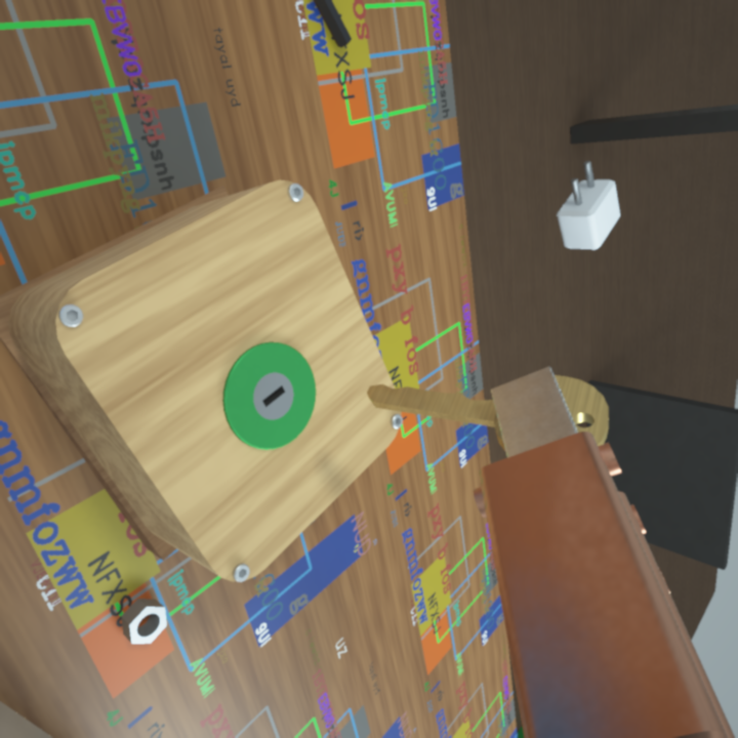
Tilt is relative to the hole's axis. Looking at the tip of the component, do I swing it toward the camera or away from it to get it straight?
Away

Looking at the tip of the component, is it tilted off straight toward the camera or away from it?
Toward

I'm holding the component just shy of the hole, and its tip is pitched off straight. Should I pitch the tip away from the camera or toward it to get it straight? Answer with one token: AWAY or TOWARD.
AWAY

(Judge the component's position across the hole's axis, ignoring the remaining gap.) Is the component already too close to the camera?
No

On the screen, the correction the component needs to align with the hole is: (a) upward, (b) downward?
(b) downward

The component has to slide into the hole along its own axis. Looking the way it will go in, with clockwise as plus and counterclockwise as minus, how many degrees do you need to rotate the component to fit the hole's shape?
+11°
